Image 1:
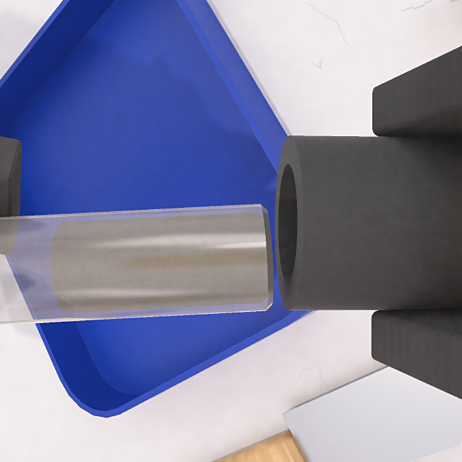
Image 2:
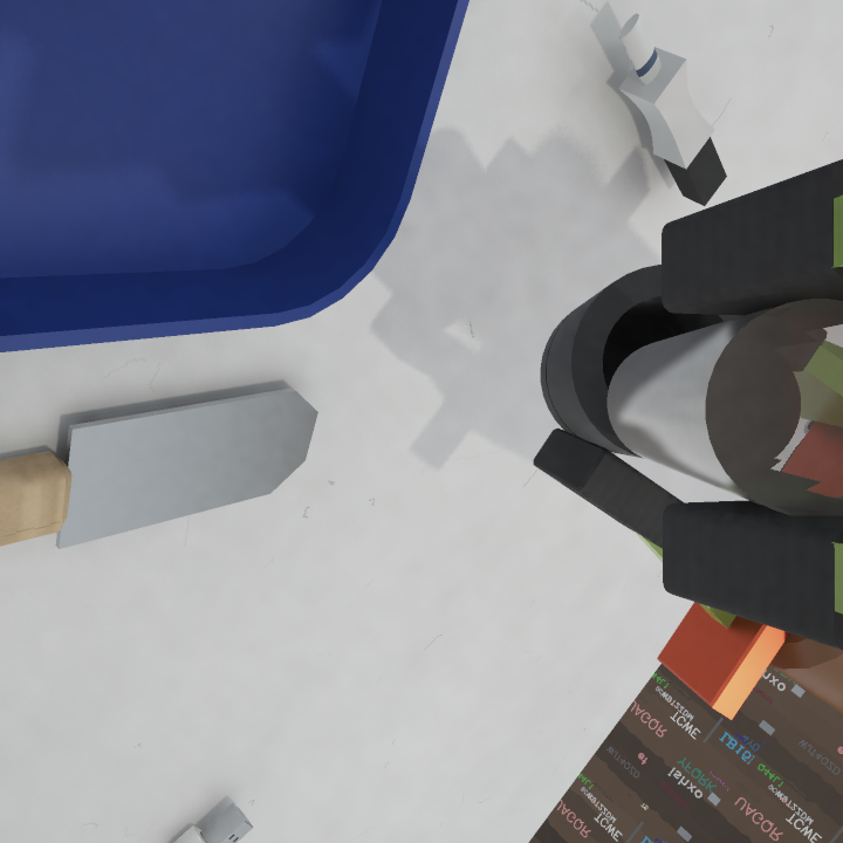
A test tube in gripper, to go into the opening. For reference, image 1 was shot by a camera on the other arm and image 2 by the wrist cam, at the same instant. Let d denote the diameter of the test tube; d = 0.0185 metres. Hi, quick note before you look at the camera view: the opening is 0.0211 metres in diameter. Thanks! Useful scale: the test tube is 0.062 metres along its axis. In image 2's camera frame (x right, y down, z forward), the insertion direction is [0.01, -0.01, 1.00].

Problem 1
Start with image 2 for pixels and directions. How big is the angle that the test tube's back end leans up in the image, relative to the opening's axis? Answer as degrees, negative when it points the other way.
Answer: -1
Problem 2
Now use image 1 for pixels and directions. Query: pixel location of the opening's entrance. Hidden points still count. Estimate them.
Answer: (286, 223)
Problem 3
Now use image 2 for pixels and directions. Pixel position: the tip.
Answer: (667, 402)
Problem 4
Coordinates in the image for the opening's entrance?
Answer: (670, 362)
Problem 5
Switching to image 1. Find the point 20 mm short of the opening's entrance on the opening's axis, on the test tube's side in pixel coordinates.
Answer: (174, 222)
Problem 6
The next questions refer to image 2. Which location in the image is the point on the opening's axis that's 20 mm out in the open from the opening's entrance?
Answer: (710, 354)
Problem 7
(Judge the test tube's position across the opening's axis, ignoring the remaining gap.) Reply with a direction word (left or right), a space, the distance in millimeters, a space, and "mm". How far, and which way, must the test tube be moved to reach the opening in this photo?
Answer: right 1.3 mm
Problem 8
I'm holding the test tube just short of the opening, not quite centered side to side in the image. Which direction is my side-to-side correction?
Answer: Rightward.
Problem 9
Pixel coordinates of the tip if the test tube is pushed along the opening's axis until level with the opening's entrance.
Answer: (661, 402)
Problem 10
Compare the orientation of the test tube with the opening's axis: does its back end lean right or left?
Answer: Left
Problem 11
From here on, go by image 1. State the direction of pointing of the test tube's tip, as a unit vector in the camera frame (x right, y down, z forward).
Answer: [1.00, -0.05, 0.01]
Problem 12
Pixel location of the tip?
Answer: (268, 256)
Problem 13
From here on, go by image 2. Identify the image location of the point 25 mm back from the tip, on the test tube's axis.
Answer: (708, 403)
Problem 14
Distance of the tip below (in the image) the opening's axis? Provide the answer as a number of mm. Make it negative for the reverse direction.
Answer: 6.2
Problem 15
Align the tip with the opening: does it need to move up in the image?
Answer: Yes
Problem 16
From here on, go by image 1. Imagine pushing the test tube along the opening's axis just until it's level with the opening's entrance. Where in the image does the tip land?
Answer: (288, 256)
